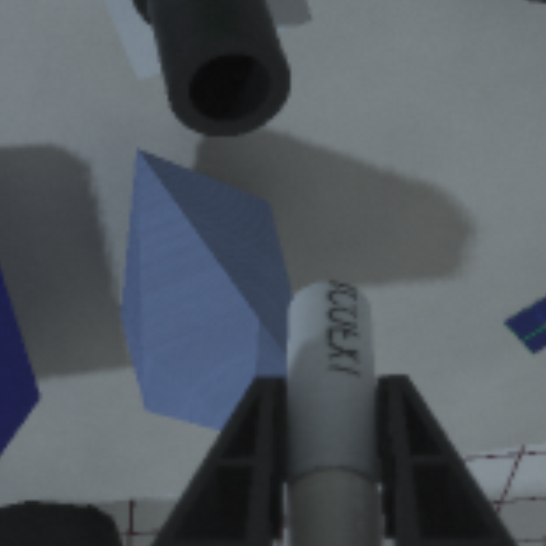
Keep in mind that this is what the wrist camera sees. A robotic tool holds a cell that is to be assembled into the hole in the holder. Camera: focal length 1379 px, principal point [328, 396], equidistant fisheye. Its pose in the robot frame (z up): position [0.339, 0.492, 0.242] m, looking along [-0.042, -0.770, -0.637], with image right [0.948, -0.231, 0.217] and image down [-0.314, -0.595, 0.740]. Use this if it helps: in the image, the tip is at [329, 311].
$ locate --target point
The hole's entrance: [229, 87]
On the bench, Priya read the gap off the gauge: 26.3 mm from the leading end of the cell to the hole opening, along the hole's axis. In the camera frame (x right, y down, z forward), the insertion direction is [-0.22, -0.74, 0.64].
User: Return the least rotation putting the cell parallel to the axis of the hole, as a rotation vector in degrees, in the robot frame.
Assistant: [9, 10, 0]
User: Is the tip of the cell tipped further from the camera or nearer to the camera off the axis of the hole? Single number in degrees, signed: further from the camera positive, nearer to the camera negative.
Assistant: 9
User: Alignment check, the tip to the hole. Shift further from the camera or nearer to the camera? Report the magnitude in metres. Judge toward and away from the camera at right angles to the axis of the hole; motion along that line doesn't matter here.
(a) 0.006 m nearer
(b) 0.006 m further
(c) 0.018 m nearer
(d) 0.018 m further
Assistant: c
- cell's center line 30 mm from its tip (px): [332, 483]
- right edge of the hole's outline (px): [270, 75]
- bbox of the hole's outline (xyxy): [188, 53, 270, 121]
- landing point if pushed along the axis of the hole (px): [288, 180]
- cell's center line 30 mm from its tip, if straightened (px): [387, 498]
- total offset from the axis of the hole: 0.019 m
